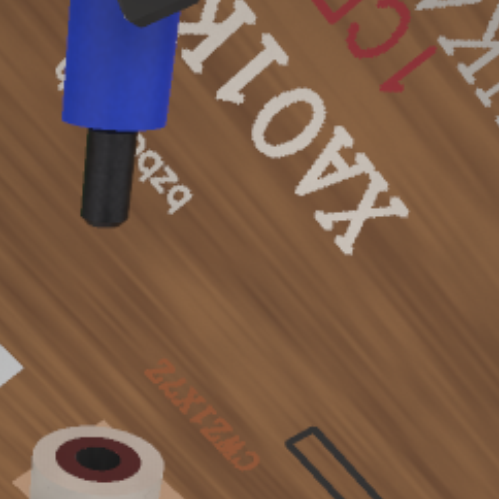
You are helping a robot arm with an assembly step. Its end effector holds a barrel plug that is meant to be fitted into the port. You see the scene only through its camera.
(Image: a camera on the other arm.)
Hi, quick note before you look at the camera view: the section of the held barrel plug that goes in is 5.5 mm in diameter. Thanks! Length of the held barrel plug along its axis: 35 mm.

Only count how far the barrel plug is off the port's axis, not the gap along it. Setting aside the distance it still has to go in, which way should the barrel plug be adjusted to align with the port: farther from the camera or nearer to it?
Nearer

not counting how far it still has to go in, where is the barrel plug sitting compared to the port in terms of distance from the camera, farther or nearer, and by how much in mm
farther, 4.8 mm

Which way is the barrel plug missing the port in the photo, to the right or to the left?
It's missing it to the left.

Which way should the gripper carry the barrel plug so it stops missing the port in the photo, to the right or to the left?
It should carry it to the right.

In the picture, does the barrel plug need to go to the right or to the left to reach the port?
It needs to go to the right.

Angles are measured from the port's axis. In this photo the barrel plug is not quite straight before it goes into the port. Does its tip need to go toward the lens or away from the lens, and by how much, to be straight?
Away from the lens, 2°
